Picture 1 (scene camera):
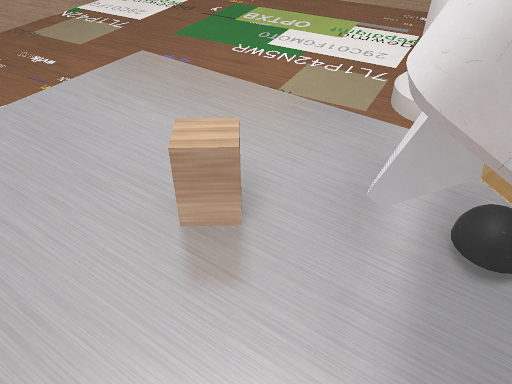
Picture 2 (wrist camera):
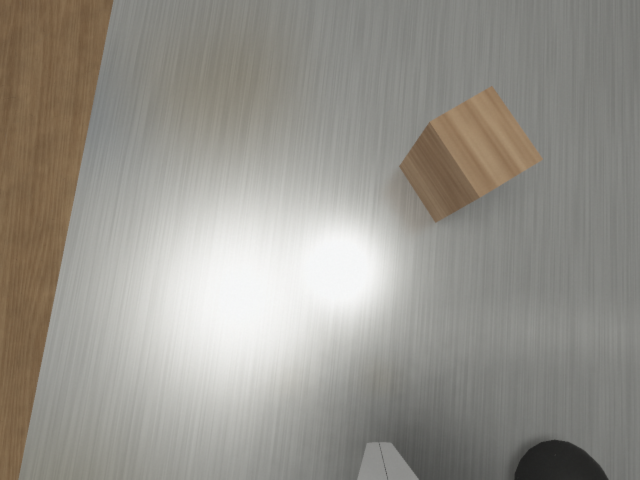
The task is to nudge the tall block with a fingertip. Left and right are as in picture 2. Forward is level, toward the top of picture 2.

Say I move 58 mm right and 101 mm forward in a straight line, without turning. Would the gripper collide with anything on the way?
No
